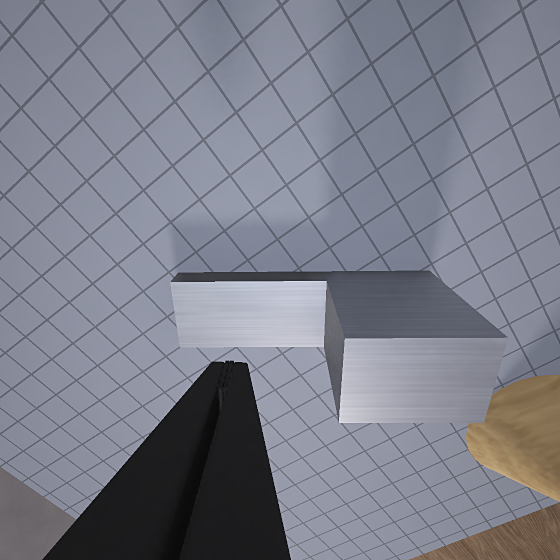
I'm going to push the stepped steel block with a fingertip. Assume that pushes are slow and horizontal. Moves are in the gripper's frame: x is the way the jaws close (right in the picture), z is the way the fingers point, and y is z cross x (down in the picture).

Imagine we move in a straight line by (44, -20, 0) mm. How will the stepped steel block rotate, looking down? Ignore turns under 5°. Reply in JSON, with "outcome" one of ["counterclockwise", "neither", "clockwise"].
{"outcome": "clockwise"}
